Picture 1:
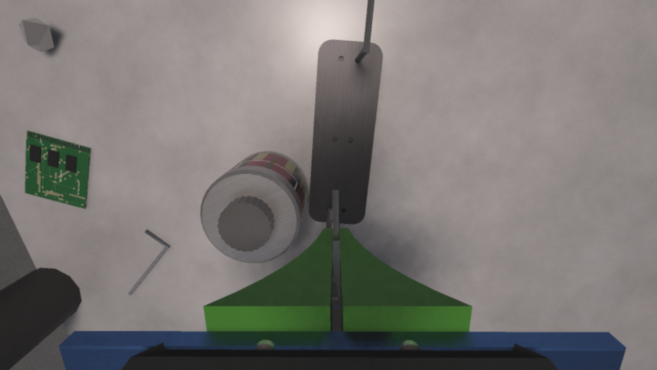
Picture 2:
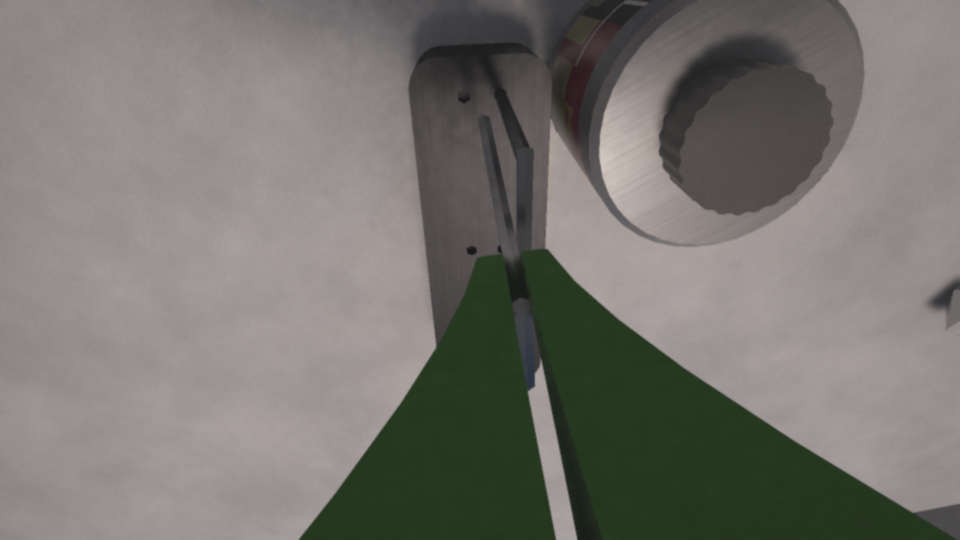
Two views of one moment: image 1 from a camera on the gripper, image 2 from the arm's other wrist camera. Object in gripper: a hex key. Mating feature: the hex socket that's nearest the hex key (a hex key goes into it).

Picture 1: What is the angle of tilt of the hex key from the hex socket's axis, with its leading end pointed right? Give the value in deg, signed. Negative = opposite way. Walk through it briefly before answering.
Leading end at [337, 218]
50 mm back along its center line: [336, 231]
If it were straight, that would be at [338, 255]
The difference has a component of 1.0 px left
At about 1.94 px/mm, that's 1.0 / 1.94 = 0.5 mm
Its back end leans asin(0.5 / 50) = 1° that way, so its leading end points right
=> 1
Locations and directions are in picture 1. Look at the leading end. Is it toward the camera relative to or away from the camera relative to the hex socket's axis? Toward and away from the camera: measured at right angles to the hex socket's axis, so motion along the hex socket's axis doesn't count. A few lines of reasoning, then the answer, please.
Leading end at [337, 218], hex socket at [343, 209]
Gap along the axis ≈ 22.1 mm
Pushed straight in, it lands at [337, 207]
Its miss has a component of 2.9 px toward the camera
Scale that way ≈ 1.28 px/mm
Offset = 2.9 / 1.28 = 2.3 mm
=> toward
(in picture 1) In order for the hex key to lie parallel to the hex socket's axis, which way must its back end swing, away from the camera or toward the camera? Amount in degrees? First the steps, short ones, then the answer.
If it were straight, the hex key would be seen about 22° from end-on
It's seen about 8° from end-on
Its back end leans 22 - 8 = 14° toward the camera, so its leading end points away from the camera
=> away, 14°
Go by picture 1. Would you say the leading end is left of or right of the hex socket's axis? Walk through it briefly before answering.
Leading end at [337, 218], hex socket at [343, 209]
Gap along the axis ≈ 22.1 mm
Pushed straight in, it lands at [337, 207]
Its miss has a component of 6.2 px left
Scale that way ≈ 1.36 px/mm
Offset = 6.2 / 1.36 = 4.6 mm
=> left
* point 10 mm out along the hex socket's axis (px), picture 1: [344, 214]
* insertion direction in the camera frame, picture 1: [0.02, -0.28, 0.96]
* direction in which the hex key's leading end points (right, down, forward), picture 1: [0.04, -0.03, 1.00]
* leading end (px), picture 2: [484, 120]
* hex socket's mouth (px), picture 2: [463, 96]
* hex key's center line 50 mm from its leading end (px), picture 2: [510, 255]
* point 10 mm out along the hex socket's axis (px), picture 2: [464, 103]
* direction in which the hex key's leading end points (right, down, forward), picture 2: [-0.09, -0.71, 0.70]
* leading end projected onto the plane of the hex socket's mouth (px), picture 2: [480, 101]
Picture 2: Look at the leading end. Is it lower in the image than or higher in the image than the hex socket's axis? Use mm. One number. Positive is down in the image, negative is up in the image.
1.5
